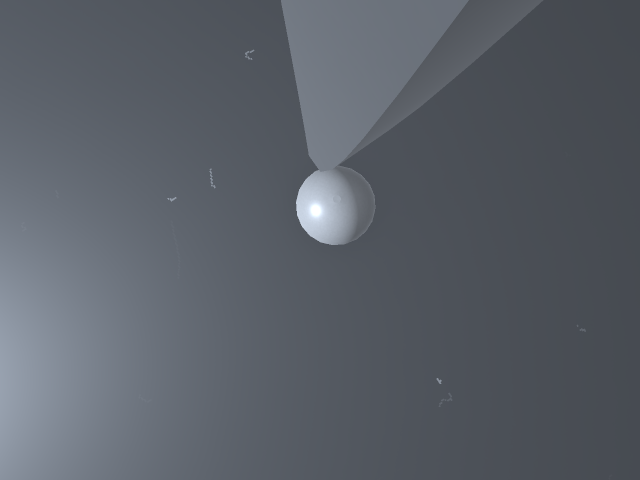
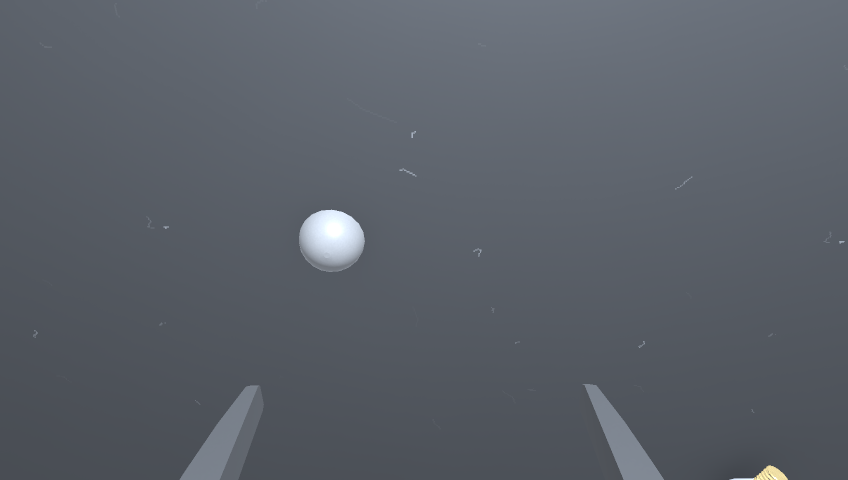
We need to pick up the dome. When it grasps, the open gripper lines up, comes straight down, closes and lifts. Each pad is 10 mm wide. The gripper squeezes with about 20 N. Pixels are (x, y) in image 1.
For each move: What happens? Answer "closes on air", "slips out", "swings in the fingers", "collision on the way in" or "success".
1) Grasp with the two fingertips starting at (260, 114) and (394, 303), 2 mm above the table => success
